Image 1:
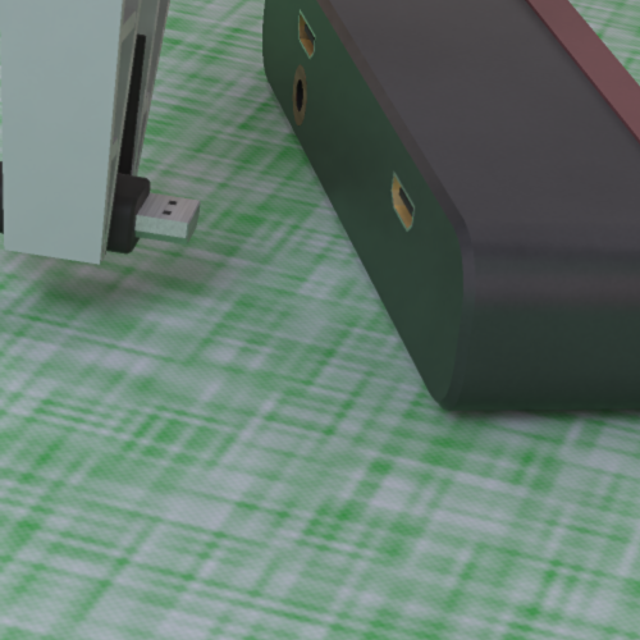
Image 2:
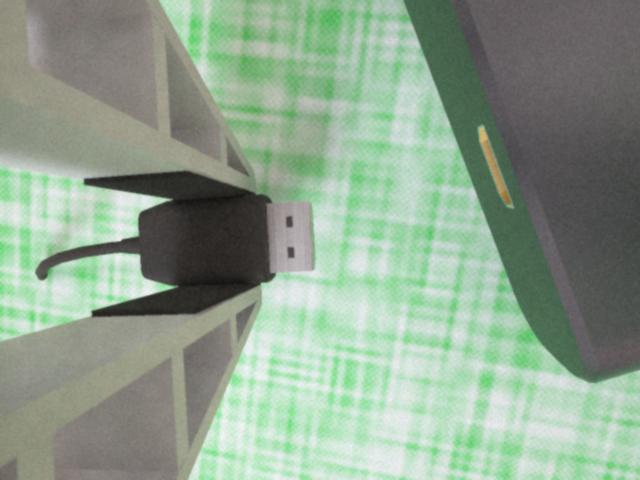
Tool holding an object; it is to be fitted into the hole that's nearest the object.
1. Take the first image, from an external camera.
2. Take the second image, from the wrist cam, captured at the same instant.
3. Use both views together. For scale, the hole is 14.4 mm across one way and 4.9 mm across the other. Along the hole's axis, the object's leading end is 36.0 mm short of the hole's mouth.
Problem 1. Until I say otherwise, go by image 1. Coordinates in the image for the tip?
(193, 224)
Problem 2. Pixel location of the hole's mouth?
(402, 204)
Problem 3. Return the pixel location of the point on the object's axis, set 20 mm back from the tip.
(75, 206)
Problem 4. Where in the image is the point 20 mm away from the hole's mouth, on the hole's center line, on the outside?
(289, 202)
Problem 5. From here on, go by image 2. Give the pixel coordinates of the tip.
(313, 235)
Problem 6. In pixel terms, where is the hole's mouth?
(494, 167)
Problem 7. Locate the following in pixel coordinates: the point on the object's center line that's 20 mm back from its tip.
(219, 240)
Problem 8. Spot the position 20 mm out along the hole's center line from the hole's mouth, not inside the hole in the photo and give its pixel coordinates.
(388, 209)
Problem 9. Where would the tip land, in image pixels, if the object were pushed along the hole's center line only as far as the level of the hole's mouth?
(486, 166)
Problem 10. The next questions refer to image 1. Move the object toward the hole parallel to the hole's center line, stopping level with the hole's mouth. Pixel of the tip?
(398, 227)
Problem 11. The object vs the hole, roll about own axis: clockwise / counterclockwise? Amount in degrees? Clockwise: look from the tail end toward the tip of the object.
counterclockwise, 6.9°
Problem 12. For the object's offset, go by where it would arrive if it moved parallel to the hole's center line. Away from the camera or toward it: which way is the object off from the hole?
away
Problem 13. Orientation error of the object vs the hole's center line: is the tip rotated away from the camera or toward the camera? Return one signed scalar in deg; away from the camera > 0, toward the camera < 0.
-16.9
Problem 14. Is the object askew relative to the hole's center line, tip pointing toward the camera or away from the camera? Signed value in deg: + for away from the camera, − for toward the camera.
-16.9
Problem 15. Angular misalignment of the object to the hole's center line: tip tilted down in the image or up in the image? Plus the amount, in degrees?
down, 7.9°
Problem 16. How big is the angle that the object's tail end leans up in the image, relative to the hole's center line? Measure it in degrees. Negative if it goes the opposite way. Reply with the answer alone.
+7.9
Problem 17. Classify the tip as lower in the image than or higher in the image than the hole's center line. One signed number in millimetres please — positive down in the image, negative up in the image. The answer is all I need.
+4
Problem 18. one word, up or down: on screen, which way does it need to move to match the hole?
up
